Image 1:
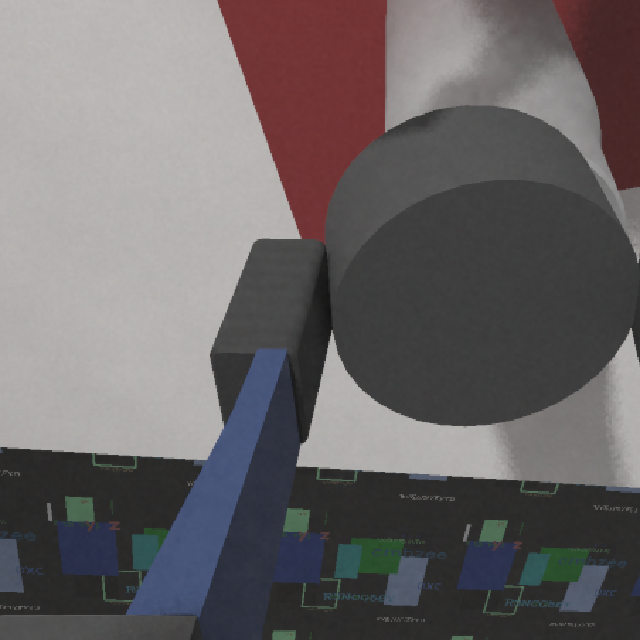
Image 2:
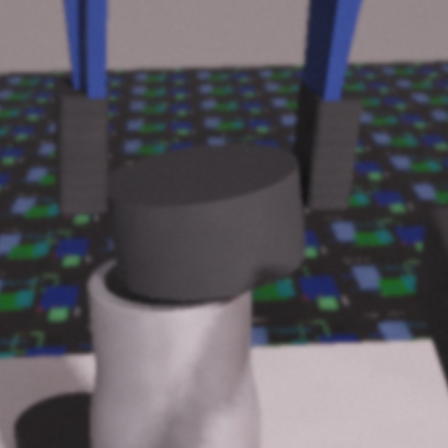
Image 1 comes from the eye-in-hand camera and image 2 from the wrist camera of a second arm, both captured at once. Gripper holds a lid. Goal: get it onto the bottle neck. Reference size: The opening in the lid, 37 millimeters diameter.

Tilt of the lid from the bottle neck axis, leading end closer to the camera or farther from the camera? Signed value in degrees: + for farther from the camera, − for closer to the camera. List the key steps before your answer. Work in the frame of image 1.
If it were straight, the lid would be seen about 32° from end-on
It's seen about 35° from end-on
Its rear end leans 35 - 32 = 3° farther from the camera, so its leading end points closer to the camera
So: -3

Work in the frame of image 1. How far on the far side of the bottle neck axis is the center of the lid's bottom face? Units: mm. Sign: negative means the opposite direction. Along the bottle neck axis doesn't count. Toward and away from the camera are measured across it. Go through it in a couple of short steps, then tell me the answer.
Image 1: leading end at (465, 231), bottle neck at (515, 245)
Image 2: leading end at (211, 259), bottle neck at (169, 276)
Let g be the gap along the axis, d the offset away from image 1's camera, and s the offset to the right in image 1
s ≈ -7.0 mm
In image 1 it looks -3.4 mm out along the axis: 0.55 g + 0.83 d + 0.04 s = -3.4
In image 2 it looks 3.3 mm out along the axis: 0.91 g + 0.39 d - 0.13 s = 3.3
Solving: g = 5.9 mm, d = -7.7 mm
So: -7.7

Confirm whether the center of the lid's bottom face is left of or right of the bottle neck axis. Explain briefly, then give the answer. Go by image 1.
Leading end at (465, 231), bottle neck at (515, 245)
Gap along the axis ≈ 5.9 mm
Pushed straight on, it lands at (463, 210)
Its miss has a component of 45.7 px left
Scale that way ≈ 6.53 px/mm
Offset = 45.7 / 6.53 = 7.0 mm
So: Left

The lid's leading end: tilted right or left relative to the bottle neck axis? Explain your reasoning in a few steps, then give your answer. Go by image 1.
Leading end at (465, 231)
10 mm back along its center line: (477, 271)
If it were straight, that would be at (470, 269)
The difference has a component of 6.9 px right
At about 7.31 px/mm, that's 6.9 / 7.31 = 0.9 mm
Its rear end leans asin(0.9 / 10) = 5° that way, so its leading end points left
So: Left
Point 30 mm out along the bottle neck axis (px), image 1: (540, 370)
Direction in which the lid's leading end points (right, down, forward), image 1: [-0.21, -0.61, 0.77]
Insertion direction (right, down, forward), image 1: [-0.11, -0.59, 0.80]
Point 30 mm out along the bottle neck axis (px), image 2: (164, 145)
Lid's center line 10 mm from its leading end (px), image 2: (205, 216)
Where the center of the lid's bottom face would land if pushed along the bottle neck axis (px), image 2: (212, 284)
